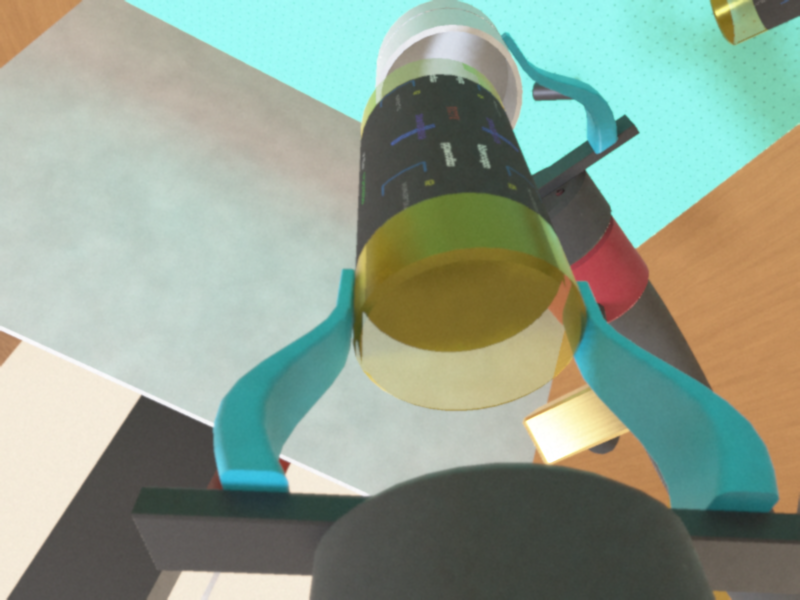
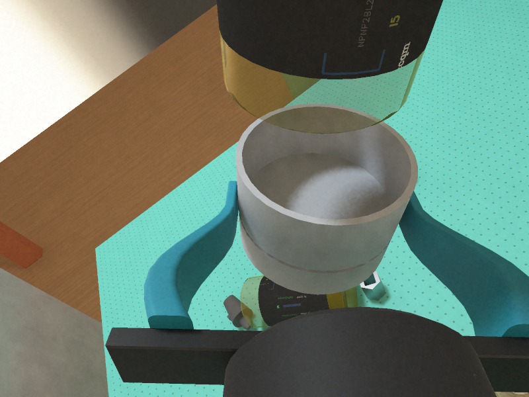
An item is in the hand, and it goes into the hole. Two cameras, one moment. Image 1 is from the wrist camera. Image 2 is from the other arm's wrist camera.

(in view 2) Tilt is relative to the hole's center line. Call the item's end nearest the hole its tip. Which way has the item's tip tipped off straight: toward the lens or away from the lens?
Away from the lens, by 2.3°.
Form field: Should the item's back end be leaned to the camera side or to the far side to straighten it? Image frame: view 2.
The back end should be leaned 2.3° to the far side.
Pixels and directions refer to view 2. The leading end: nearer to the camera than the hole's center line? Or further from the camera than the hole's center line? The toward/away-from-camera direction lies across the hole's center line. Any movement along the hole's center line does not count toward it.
further
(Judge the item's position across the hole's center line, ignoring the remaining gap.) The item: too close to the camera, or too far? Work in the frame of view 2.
Too far
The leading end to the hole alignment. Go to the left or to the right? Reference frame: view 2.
right
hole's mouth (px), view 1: (448, 105)
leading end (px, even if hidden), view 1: (432, 130)
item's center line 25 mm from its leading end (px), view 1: (437, 157)
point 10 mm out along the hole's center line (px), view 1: (450, 113)
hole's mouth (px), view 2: (325, 154)
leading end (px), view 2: (314, 78)
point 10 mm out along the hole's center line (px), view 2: (328, 133)
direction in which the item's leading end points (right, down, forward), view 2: [-0.01, 0.64, 0.77]
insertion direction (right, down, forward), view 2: [-0.01, 0.67, 0.74]
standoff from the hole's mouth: 28.8 mm
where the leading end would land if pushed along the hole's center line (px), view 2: (306, 143)
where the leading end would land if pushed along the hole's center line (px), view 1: (429, 104)
